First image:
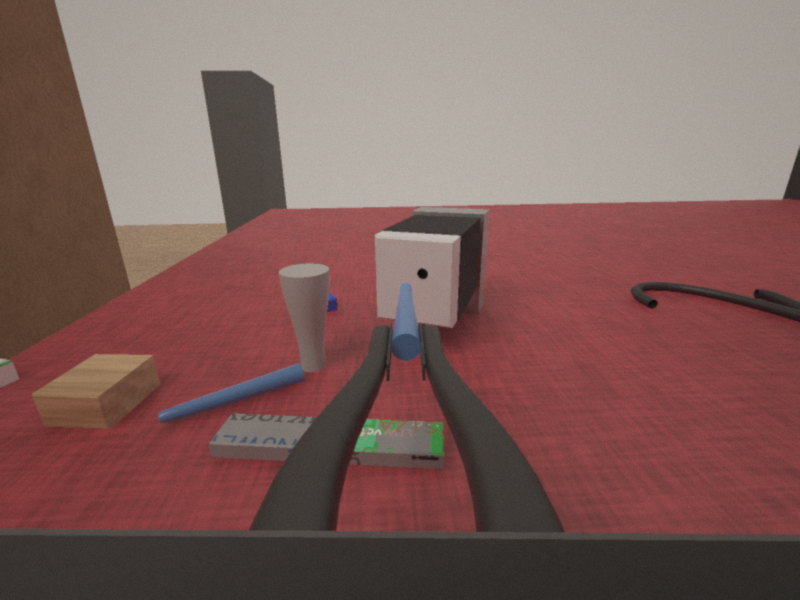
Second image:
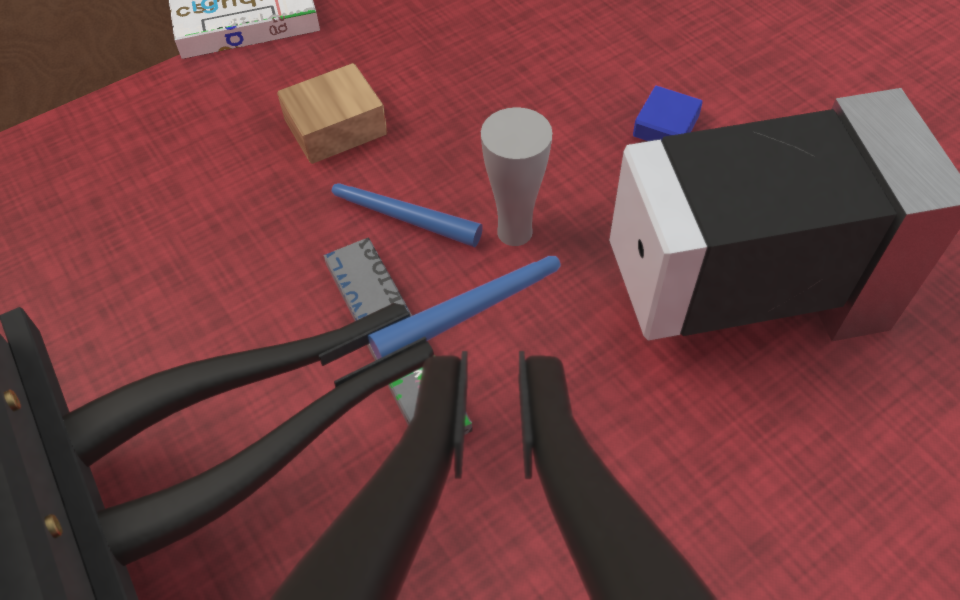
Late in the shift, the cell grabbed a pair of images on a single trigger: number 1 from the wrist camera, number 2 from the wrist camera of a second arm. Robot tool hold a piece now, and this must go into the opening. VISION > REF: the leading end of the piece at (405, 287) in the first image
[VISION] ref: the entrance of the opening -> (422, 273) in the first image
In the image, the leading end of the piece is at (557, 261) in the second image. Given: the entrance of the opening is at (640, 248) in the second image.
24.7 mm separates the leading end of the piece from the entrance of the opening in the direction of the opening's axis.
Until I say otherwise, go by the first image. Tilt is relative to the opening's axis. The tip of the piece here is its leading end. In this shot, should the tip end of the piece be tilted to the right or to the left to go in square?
It should be tilted to the right.

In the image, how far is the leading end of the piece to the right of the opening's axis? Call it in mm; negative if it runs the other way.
0

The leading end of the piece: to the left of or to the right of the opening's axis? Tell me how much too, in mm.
0 mm

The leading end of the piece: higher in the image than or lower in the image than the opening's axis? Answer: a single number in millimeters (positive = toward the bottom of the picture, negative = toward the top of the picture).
-1
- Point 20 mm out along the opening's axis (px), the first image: (408, 286)
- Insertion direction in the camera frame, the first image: [0.35, -0.33, 0.88]
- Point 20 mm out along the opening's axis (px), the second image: (573, 260)
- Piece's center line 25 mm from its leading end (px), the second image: (481, 298)
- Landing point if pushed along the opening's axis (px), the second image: (641, 246)
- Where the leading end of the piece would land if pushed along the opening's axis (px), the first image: (423, 271)

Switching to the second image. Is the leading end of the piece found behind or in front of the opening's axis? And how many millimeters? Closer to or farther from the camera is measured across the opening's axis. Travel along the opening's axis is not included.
1 mm in front

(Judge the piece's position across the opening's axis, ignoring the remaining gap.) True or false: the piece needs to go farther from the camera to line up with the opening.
True
